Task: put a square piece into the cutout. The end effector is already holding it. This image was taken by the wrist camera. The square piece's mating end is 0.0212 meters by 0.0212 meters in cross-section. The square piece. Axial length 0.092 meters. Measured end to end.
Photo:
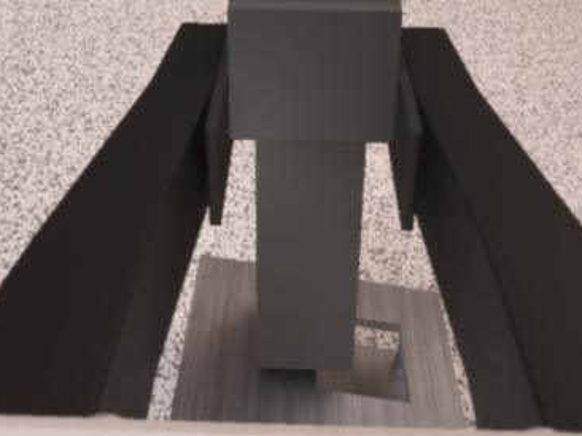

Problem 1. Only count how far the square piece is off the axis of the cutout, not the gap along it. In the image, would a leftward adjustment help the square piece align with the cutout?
No
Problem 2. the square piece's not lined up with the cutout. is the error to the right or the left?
to the left
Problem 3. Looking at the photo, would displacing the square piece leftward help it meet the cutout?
No
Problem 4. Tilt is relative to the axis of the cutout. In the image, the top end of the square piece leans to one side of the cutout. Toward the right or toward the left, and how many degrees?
Toward the left, 9°
